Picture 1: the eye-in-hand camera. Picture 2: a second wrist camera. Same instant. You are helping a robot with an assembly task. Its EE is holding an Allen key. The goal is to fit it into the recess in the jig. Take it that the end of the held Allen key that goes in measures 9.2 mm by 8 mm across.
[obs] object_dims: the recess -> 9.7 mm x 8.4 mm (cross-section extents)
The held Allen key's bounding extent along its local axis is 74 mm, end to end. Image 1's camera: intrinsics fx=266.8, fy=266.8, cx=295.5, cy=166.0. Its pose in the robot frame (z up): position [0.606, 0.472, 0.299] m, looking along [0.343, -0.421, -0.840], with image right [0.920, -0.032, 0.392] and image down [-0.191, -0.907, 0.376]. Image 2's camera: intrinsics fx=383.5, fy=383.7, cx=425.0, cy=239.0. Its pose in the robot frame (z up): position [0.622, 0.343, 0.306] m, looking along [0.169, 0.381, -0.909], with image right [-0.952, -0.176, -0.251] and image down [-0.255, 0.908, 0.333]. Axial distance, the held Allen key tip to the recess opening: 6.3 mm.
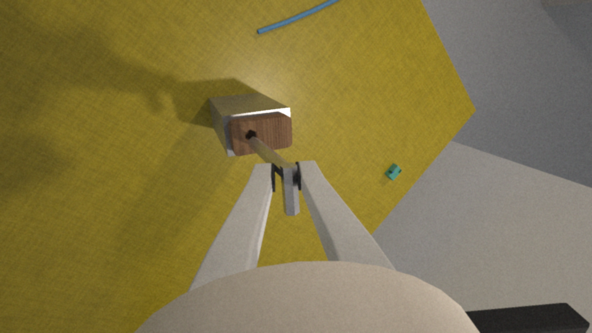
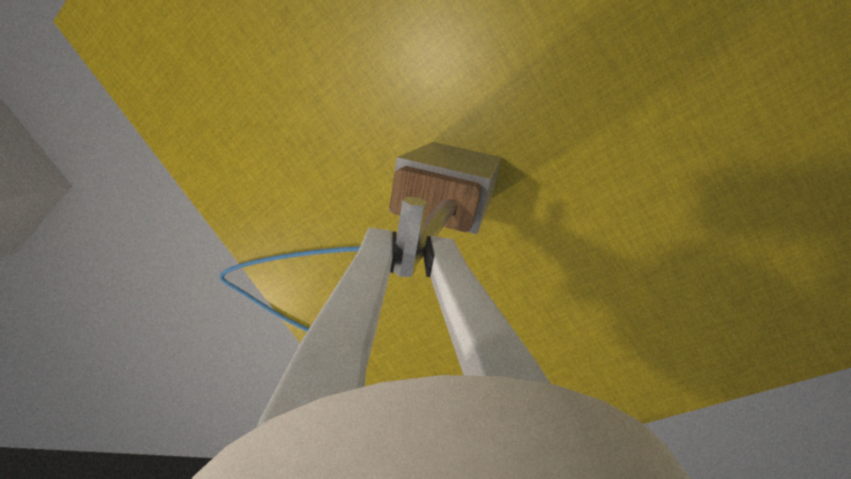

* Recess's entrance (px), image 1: (250, 135)
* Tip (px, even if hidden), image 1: (253, 142)
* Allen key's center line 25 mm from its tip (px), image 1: (263, 151)
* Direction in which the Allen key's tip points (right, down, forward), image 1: [-0.41, -0.32, 0.85]
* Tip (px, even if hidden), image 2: (447, 206)
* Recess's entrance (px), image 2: (449, 208)
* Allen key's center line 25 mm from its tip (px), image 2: (435, 221)
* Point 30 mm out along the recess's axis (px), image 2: (437, 224)
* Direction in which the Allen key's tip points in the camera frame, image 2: [0.28, -0.38, 0.88]
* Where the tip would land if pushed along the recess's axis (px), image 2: (450, 203)
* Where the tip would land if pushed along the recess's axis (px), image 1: (251, 139)
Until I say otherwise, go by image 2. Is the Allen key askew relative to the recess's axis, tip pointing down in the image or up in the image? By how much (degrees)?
2.9° up
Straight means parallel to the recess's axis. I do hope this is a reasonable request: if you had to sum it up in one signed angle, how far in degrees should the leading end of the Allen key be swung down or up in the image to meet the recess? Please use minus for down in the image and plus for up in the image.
-2.9°
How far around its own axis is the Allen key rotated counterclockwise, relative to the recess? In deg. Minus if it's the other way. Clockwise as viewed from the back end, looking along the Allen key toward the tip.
0.0
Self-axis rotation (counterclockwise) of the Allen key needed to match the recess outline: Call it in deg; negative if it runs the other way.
0.0
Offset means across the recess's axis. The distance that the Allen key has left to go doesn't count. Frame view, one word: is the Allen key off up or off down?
up
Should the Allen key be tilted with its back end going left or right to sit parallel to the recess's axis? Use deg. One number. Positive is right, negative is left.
+2.0
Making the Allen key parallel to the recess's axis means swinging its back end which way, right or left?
Right
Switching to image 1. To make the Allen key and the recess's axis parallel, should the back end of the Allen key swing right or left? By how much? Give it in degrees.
1.4° left
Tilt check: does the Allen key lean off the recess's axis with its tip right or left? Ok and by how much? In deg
1.4° left
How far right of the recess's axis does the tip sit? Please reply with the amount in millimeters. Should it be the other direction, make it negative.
+0.2
